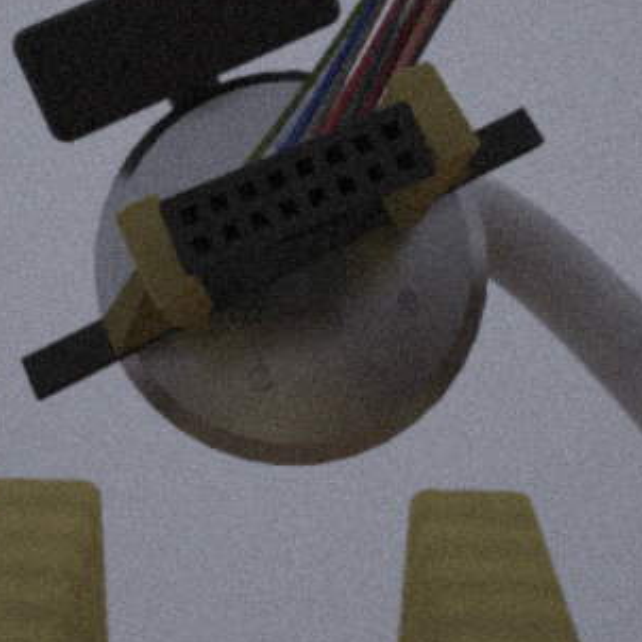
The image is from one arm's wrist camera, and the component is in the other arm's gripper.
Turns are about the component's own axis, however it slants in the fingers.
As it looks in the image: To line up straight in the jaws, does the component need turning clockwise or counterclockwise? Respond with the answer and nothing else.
counterclockwise
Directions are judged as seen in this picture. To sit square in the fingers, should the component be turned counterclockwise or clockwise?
counterclockwise
